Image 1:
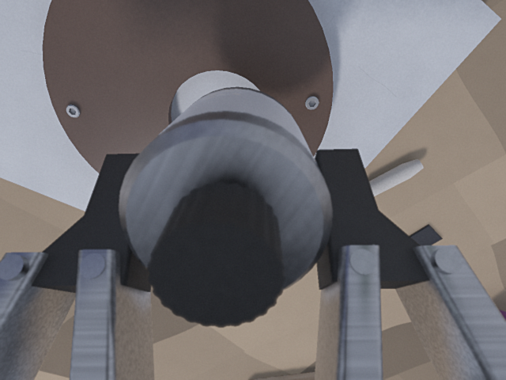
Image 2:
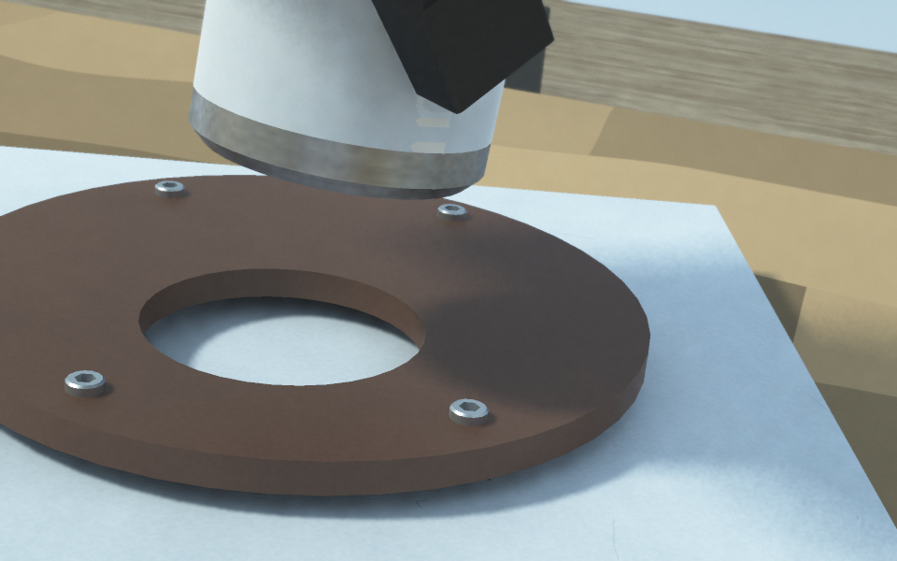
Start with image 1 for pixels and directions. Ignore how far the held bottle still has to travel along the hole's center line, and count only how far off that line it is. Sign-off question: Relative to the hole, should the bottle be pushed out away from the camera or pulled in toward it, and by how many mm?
Out away from the camera, 3.3 mm

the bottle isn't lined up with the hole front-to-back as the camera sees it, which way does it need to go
back, away from the camera

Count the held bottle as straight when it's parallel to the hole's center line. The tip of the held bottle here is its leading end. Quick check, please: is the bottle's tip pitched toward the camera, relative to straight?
No

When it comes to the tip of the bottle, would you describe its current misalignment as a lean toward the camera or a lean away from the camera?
Away

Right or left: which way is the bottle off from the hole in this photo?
It's off to the right.

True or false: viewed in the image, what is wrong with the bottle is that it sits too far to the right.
True

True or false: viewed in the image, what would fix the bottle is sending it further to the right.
False

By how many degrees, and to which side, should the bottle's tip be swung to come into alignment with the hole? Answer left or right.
2 degrees, left
